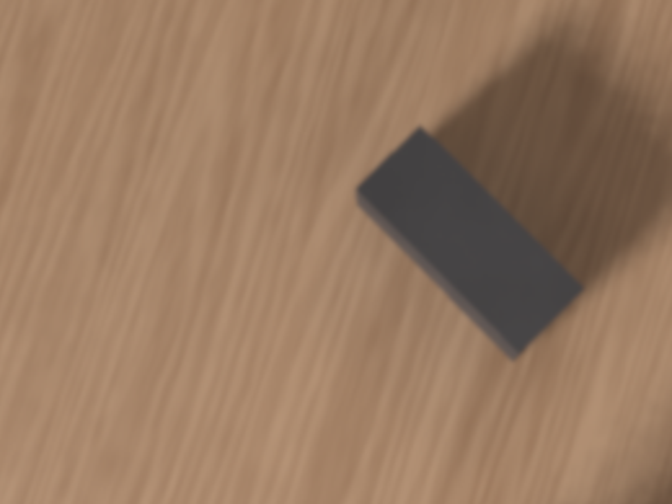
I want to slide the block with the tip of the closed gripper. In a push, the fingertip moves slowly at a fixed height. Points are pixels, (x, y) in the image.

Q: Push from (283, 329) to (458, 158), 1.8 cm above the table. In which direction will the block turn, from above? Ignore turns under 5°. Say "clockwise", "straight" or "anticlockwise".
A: clockwise
